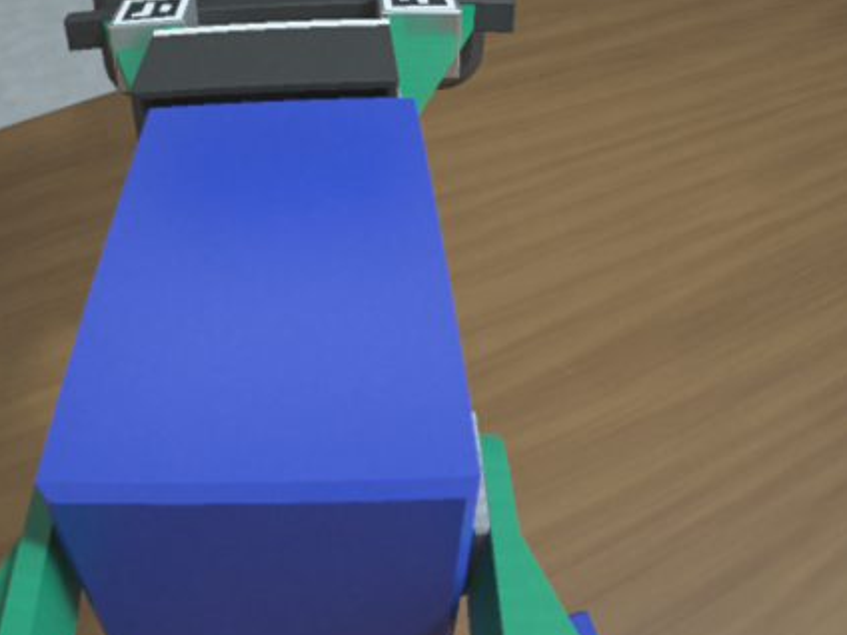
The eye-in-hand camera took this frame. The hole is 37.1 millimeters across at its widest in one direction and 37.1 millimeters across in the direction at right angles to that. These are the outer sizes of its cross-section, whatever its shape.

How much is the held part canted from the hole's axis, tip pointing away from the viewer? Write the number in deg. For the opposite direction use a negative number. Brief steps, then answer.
If it were straight, the held part would be seen about 34° from end-on
It's seen about 34° from end-on
Its tail end leans 34 - 34 = 0°
Answer: 0
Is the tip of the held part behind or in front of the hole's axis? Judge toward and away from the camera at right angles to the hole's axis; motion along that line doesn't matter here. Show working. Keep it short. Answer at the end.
Tip at (289, 206), hole at (271, 196)
Gap along the axis ≈ 7.7 mm
Pushed straight in, it lands at (290, 179)
Its miss has a component of 18.1 px toward the viewer
Scale that way ≈ 5.31 px/mm
Offset = 18.1 / 5.31 = 3.4 mm
Answer: in front
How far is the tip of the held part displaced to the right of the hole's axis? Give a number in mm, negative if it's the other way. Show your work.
Tip at (289, 206), hole at (271, 196)
Gap along the axis ≈ 7.7 mm
Pushed straight in, it lands at (290, 179)
Its miss has a component of 17.6 px to the right
Scale that way ≈ 6.33 px/mm
Offset = 17.6 / 6.33 = 2.8 mm
Answer: +2.8
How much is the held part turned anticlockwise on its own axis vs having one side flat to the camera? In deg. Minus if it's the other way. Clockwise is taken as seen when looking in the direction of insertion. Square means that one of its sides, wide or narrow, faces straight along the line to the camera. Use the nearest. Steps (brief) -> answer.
Across its tip, its midline runs from (176, 211) to (403, 203)
Square to the camera, that would run from (175, 201) to (402, 212)
So it's rolled about 6° anticlockwise
Answer: +6
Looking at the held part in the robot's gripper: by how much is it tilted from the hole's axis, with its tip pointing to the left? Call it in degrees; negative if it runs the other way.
0
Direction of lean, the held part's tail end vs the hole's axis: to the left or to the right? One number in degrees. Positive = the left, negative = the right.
0
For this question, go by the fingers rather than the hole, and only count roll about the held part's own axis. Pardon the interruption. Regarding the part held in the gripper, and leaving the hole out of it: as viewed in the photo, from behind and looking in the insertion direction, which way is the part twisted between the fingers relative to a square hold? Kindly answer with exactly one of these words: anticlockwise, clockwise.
anticlockwise
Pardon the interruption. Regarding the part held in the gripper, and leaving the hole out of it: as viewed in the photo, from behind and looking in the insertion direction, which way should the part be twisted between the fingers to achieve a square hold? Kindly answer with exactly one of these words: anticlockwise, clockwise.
clockwise
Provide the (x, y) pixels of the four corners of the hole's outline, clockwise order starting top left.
(140, 99), (388, 88), (387, 283), (173, 289)
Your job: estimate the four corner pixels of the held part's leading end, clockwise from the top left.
(160, 111), (404, 101), (401, 291), (191, 297)
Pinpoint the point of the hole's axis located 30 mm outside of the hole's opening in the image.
(261, 320)
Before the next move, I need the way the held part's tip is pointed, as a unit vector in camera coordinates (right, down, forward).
[0.02, -0.67, 0.74]
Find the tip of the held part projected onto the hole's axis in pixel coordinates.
(269, 223)
